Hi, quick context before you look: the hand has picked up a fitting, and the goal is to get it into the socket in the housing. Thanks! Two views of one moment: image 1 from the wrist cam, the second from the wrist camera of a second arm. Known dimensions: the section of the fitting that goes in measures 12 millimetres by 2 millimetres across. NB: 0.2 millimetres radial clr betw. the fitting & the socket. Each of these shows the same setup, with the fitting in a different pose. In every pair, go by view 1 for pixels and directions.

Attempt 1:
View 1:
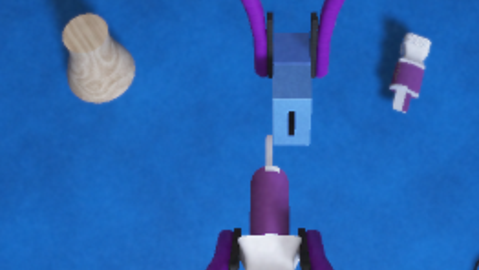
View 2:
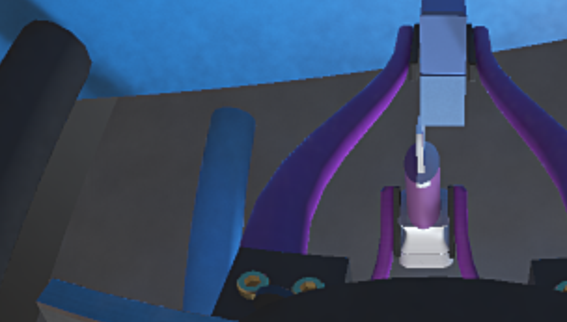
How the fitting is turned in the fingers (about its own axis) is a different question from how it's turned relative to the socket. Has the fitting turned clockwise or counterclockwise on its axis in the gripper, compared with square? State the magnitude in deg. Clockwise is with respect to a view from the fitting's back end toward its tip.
0.0 degrees

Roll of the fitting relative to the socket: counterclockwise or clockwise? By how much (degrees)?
Clockwise, 0.5 degrees

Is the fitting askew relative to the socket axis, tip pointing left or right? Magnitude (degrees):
Left, 1.7 degrees

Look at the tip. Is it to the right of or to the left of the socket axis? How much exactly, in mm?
Left, 7 mm

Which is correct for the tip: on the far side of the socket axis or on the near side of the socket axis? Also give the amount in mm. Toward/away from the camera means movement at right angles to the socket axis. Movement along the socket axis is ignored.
Far side, 2 mm

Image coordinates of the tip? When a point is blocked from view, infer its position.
(269, 143)

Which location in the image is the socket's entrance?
(291, 123)

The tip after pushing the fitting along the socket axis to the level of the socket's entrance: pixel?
(270, 127)

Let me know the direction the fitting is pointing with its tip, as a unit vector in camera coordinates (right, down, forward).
[0.02, -0.80, 0.60]

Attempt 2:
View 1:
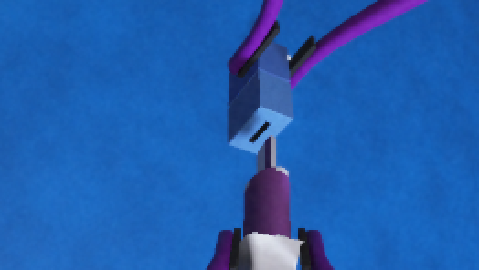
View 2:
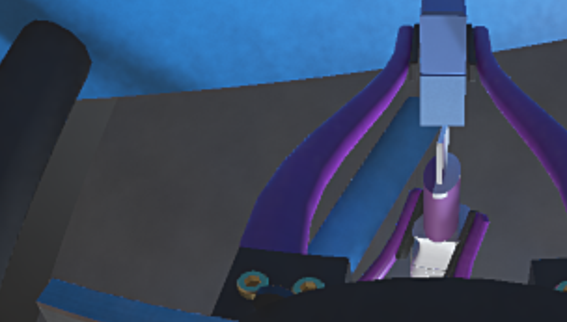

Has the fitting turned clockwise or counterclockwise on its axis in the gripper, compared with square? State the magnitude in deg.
Clockwise, 22.8 degrees

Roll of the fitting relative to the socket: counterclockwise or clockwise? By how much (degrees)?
Counterclockwise, 8.5 degrees

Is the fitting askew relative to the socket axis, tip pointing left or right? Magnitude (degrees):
Right, 1.7 degrees

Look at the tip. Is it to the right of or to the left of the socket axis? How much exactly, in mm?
Right, 2 mm

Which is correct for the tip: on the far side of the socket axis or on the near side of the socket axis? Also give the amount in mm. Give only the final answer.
Near side, 3 mm

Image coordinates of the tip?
(266, 143)

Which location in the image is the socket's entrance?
(259, 132)

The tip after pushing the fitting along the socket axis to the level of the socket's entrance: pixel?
(265, 126)

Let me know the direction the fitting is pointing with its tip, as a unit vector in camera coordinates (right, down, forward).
[0.02, -0.80, 0.60]

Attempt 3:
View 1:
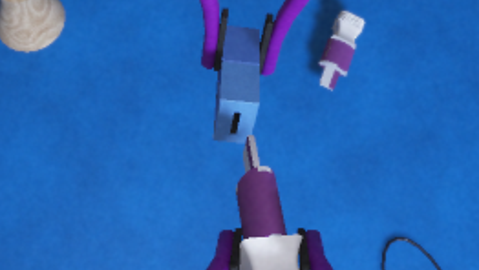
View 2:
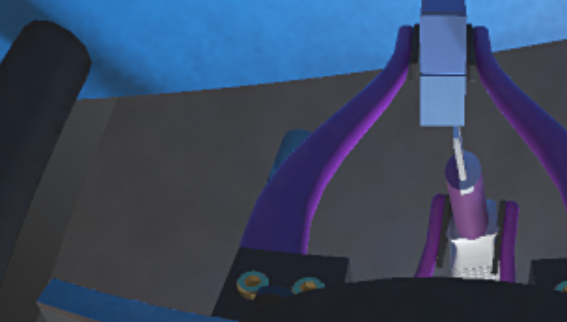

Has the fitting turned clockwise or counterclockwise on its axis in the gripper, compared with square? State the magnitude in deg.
Clockwise, 11.0 degrees

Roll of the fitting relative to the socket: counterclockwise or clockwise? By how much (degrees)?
Clockwise, 0.7 degrees

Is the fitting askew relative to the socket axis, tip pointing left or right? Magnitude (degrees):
Left, 9.5 degrees

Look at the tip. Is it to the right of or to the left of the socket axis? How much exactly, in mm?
Right, 4 mm

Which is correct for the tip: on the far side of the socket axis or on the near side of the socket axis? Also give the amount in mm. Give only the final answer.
0 mm

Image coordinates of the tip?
(247, 143)

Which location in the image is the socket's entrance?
(235, 123)

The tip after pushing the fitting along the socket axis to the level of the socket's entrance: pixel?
(248, 123)

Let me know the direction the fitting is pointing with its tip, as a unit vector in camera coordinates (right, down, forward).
[-0.14, -0.80, 0.58]
